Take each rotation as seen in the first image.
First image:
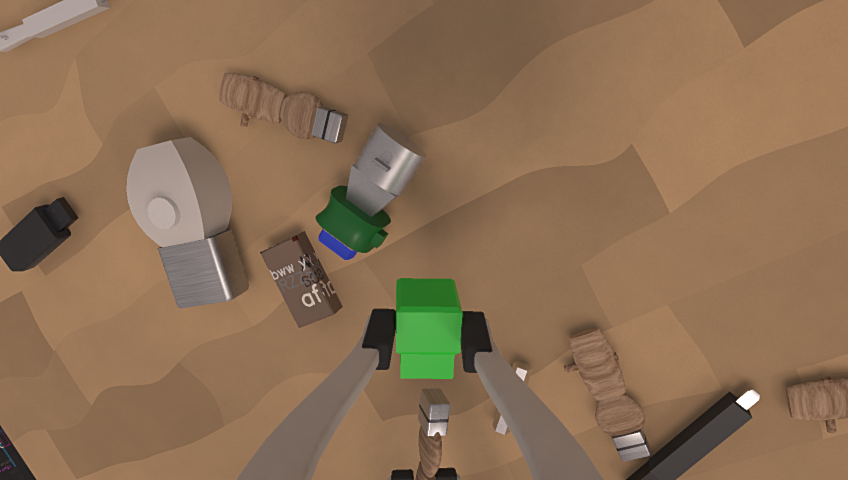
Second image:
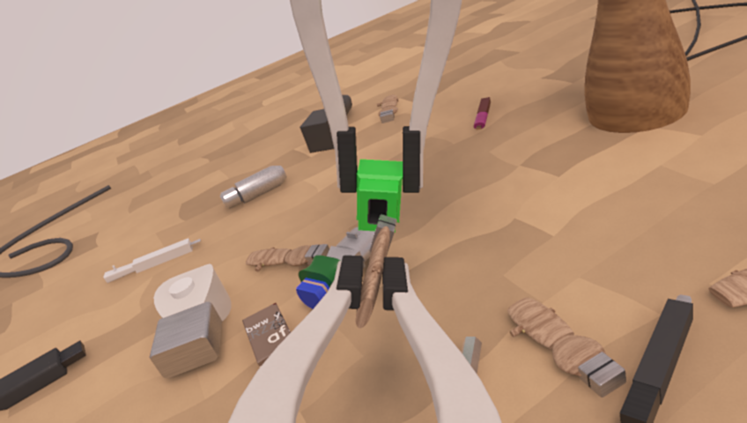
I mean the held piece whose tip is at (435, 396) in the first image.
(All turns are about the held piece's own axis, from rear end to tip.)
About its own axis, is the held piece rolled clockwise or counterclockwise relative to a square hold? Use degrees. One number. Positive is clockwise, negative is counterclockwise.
-13.2
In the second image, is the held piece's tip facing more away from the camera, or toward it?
away
